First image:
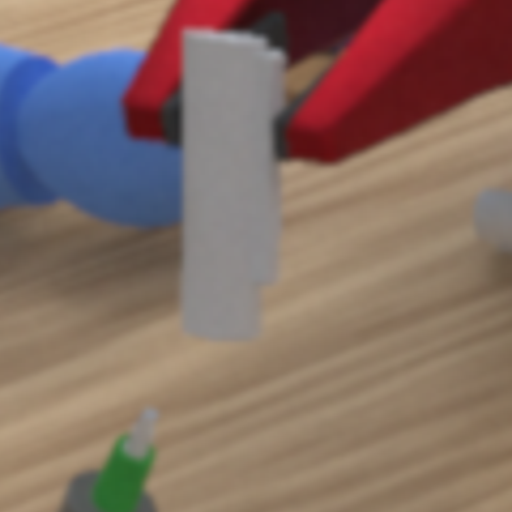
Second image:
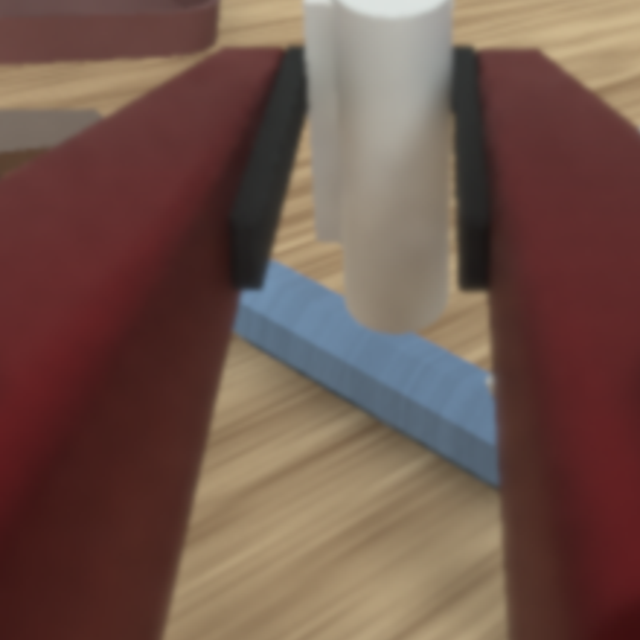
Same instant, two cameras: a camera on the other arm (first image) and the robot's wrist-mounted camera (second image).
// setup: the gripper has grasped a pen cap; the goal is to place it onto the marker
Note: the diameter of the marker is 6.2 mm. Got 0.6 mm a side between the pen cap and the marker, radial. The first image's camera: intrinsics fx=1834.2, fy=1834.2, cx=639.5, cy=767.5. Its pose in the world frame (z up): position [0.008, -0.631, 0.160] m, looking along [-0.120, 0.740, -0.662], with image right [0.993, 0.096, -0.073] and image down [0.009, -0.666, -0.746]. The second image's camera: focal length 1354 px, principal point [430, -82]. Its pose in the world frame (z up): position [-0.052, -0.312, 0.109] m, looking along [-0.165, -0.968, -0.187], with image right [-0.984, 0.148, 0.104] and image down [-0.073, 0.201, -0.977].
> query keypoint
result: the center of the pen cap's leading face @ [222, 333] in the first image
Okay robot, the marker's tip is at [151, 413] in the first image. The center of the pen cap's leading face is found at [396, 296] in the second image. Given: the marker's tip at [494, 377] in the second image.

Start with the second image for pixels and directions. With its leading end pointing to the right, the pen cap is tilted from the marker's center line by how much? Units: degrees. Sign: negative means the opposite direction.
-21

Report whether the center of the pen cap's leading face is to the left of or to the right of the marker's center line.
left

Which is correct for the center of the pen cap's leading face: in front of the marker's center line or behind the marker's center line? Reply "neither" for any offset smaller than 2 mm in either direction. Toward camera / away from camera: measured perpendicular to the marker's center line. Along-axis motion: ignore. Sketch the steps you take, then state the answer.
The second image: leading end at [396, 296], marker at [494, 377]
The first image: leading end at [222, 333], marker at [151, 413]
Let g be the gap along the axis, d the offset away from the second image's camera, and s the offset to the right in the second image
s ≈ -4.2 mm
In the second image it looks 10.8 mm out along the axis: 0.87 g + 0.49 d + 0.01 s = 10.8
In the first image it looks 12.9 mm out along the axis: 0.77 g - 0.64 d - 0.03 s = 12.9
Solving: g = 14.1 mm, d = -3.0 mm
Answer: in front

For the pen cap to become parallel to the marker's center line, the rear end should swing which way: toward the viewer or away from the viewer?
away

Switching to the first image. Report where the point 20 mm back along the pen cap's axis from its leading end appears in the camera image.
[224, 169]

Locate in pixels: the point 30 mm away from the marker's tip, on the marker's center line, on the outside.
[228, 234]

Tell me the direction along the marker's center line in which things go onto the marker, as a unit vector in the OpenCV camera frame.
[-0.48, 0.58, 0.66]

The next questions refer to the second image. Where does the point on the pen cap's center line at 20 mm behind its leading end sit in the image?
[394, 129]

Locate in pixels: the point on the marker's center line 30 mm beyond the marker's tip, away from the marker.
[349, 123]

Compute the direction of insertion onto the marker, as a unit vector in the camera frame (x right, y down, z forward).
[0.46, 0.86, 0.20]

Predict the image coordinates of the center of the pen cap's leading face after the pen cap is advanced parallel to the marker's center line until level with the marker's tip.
[464, 414]

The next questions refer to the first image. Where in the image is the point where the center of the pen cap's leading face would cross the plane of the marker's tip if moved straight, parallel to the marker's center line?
[186, 412]
